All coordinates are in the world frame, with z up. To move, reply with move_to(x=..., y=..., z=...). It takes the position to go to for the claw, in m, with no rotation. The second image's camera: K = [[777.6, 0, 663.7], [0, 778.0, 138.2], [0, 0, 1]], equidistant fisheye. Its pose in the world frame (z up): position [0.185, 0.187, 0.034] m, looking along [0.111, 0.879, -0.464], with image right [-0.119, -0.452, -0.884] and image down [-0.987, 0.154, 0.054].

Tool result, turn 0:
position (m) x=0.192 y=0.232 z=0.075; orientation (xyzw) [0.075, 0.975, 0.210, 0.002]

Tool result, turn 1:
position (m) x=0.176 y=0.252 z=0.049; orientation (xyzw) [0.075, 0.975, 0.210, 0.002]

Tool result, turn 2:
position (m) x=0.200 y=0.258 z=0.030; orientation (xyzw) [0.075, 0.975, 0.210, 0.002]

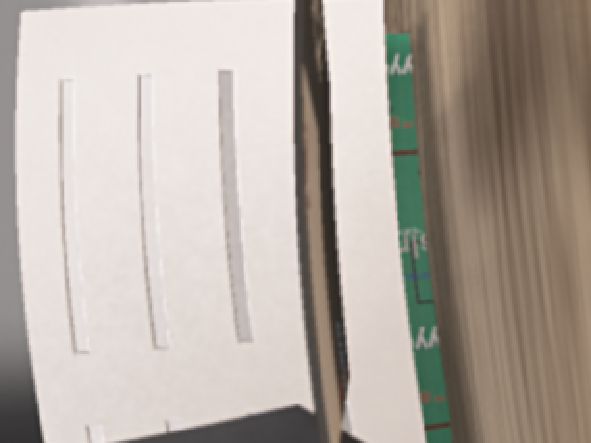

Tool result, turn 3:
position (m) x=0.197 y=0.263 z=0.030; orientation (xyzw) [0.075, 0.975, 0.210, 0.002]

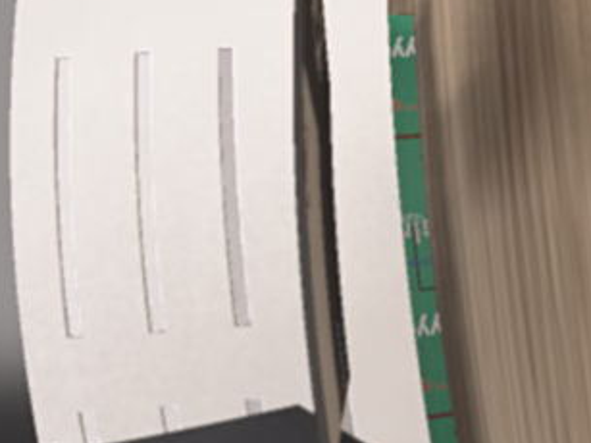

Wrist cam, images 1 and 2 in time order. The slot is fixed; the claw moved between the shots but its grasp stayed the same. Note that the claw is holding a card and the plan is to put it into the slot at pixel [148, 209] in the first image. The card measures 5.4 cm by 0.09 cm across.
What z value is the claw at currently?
0.030

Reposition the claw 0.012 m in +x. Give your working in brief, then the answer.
Now at x=0.197 y=0.263 z=0.030
Move by x=0.012 y=0.000 z=0.000
x: 0.197 + 0.012 = 0.209
y: 0.263 + 0.000 = 0.263
z: 0.030 + 0.000 = 0.030
=> move_to(x=0.209, y=0.263, z=0.030)

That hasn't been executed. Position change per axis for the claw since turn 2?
x=-0.003 y=0.005 z=0.000
